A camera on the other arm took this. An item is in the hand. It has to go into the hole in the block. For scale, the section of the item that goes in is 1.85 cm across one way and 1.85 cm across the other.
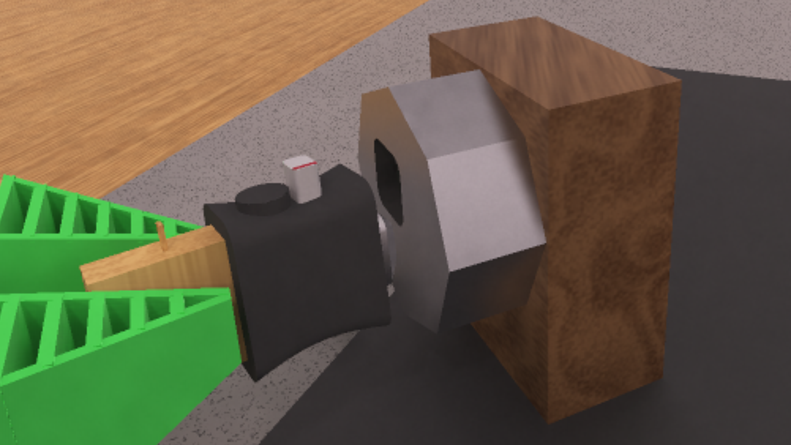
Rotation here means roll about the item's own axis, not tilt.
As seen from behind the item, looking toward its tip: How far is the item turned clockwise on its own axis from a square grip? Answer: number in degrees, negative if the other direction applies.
-6
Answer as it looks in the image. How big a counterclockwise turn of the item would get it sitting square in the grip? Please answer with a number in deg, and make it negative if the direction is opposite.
-6
